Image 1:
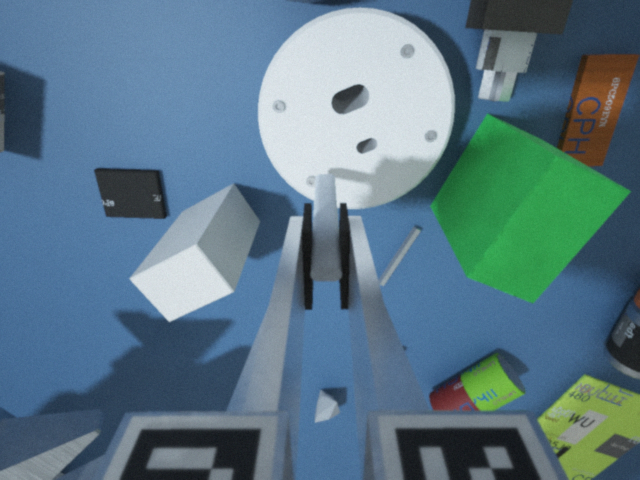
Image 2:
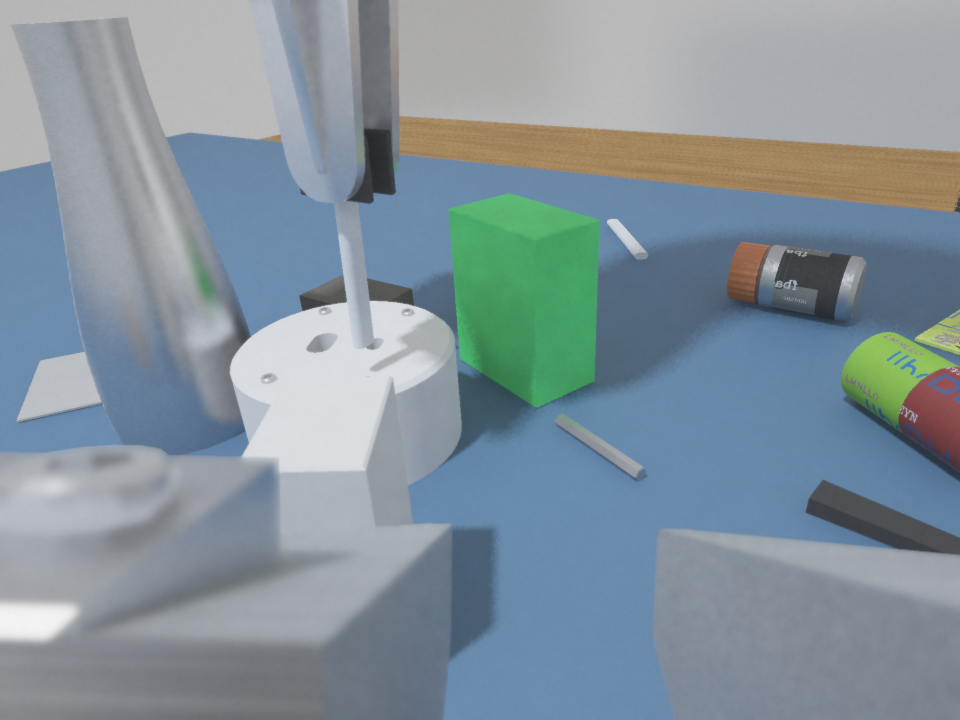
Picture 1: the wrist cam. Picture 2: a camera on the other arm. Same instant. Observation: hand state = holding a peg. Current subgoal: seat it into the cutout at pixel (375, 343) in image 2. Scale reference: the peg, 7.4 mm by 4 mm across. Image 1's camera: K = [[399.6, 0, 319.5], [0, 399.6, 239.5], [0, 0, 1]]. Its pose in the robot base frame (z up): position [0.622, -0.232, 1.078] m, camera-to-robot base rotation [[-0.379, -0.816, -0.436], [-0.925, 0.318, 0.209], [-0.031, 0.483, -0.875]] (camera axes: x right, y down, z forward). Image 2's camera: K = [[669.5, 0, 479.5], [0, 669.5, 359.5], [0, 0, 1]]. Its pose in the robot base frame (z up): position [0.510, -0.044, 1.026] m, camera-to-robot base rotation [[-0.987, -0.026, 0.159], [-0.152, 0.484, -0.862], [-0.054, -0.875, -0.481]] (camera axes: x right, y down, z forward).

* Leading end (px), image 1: [325, 179]
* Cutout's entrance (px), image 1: [366, 145]
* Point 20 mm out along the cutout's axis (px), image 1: [371, 162]
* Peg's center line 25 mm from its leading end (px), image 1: [325, 207]
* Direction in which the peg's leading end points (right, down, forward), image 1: [0.01, -0.49, 0.87]
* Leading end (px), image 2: [363, 343]
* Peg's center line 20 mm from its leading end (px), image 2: [355, 279]
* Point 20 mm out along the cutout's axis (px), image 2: [366, 286]
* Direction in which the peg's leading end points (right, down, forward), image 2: [0.03, 0.88, 0.47]
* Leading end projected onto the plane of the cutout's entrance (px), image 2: [368, 371]
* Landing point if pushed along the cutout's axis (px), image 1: [325, 170]
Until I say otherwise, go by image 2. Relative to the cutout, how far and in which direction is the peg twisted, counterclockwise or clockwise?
It's twisted 21.4° clockwise.
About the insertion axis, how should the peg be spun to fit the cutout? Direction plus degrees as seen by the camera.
CCW 21.4°
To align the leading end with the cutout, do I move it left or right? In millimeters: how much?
3.3 mm right
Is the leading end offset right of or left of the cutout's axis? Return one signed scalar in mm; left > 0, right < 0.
+3.3
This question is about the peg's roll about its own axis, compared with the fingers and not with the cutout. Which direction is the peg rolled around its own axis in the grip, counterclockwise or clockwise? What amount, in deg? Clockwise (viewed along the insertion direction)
0.0 deg
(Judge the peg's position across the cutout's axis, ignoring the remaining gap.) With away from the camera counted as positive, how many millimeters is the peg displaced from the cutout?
-18.0 mm
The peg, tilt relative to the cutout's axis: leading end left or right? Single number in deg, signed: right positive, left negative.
-1.4
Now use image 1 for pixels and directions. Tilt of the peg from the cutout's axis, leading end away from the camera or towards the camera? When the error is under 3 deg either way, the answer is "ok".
ok
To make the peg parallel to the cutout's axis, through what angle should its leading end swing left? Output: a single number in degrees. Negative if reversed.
-1.3
